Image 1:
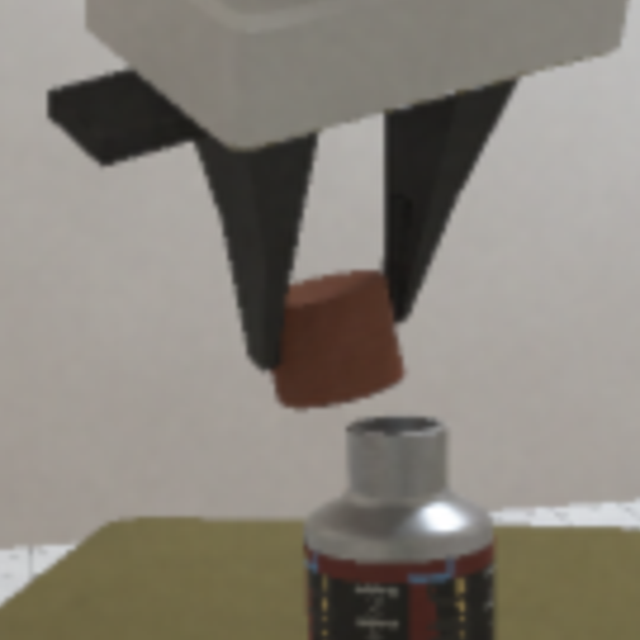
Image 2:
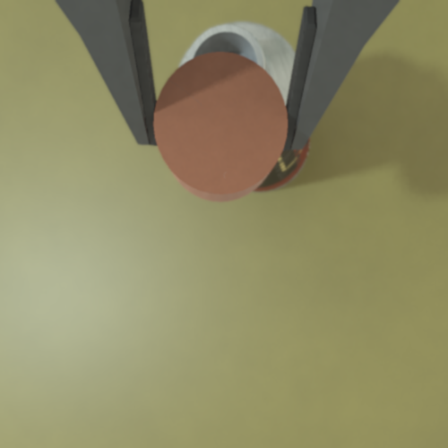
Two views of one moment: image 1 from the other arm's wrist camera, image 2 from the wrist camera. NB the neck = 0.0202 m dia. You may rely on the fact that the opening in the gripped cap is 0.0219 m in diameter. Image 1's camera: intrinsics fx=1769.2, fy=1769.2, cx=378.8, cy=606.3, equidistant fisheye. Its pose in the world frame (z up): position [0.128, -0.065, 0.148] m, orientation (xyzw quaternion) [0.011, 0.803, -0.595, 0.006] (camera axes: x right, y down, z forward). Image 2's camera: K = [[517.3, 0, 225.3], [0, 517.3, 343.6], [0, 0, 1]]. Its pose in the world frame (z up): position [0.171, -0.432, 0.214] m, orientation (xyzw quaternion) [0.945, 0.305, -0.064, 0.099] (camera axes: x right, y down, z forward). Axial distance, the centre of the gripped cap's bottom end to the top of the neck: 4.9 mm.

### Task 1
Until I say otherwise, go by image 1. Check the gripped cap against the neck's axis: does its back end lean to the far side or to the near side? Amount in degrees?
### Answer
Near side, 4 degrees
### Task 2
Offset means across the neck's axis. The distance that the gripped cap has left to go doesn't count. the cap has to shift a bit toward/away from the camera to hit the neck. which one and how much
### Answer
toward, 15 mm
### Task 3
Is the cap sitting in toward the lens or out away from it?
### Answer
out
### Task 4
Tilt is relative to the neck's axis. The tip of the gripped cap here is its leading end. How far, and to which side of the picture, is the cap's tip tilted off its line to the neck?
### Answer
11° to the right
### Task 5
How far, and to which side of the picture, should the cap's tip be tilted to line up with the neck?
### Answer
11° to the left
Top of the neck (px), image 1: (396, 424)
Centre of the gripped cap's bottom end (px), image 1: (341, 388)
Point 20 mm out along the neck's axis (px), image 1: (394, 324)
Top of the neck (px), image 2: (224, 68)
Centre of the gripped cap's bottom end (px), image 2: (220, 144)
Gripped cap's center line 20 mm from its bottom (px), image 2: (220, 126)
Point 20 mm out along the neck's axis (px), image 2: (206, 32)
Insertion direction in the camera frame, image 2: [0.18, -0.15, 0.97]
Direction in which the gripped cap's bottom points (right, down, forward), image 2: [-0.01, -0.19, 0.98]
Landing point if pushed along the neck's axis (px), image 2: (224, 148)
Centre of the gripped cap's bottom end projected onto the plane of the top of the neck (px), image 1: (342, 411)
